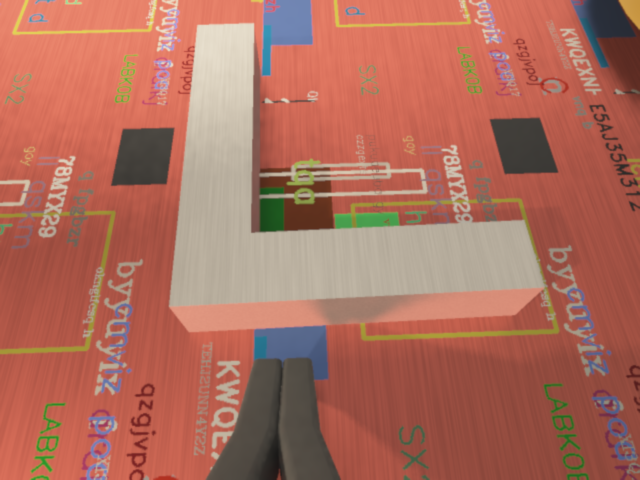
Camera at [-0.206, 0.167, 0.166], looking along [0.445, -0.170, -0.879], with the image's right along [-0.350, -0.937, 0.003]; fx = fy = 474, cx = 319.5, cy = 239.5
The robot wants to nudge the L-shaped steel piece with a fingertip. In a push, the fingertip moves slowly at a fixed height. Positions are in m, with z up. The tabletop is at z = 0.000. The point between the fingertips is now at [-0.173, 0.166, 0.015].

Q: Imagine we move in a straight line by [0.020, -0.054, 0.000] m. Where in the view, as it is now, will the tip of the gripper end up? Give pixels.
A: [413, 271]

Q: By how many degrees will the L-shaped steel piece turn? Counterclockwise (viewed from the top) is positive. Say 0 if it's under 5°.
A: 15
